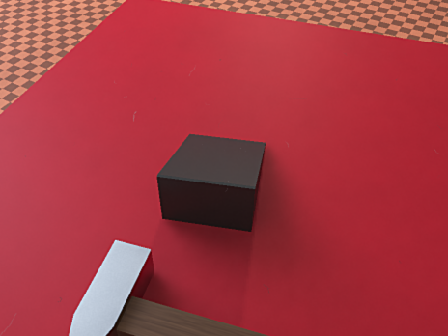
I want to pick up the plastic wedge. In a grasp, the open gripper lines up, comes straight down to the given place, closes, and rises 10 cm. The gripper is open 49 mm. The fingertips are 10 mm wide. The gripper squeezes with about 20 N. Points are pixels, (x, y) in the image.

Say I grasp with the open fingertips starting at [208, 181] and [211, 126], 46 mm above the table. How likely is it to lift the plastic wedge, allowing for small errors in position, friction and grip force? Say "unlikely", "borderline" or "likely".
unlikely
